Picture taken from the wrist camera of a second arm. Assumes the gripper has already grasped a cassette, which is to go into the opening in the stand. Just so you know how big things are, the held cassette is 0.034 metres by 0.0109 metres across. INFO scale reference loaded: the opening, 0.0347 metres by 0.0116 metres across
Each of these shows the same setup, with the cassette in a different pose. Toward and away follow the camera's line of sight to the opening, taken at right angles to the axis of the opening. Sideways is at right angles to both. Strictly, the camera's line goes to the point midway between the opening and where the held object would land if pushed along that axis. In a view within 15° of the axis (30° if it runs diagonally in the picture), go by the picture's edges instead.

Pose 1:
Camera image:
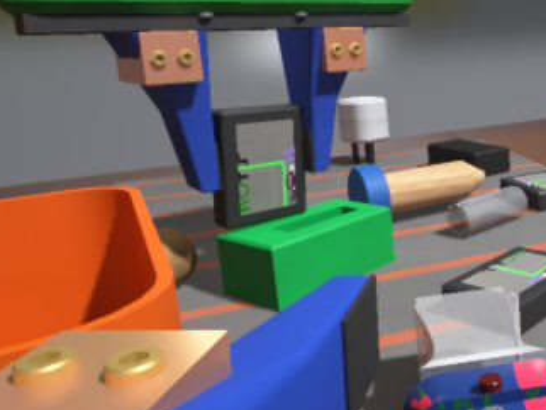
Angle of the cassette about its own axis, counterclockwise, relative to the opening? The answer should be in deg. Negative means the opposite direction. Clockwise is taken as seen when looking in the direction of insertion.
-5

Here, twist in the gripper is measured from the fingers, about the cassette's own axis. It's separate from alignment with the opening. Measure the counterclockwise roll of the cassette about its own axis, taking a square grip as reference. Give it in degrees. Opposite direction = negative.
+8

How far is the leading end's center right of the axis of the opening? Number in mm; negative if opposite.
-20.2

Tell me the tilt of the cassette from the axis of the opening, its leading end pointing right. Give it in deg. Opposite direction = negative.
-4

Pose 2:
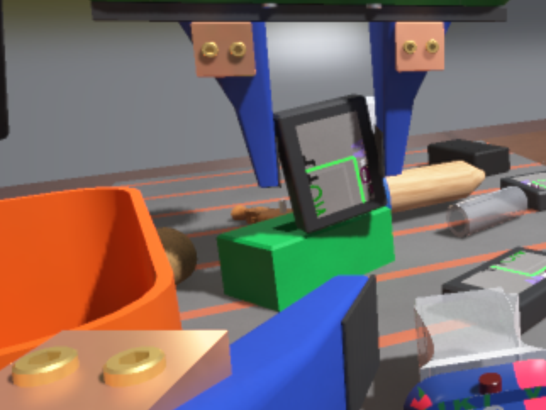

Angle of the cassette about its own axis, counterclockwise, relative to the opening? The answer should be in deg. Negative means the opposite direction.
-18

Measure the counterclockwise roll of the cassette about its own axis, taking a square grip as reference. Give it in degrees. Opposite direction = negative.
+17

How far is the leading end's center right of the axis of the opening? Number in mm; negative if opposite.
+10.2

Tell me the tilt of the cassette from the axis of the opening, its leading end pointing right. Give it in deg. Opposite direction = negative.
+6
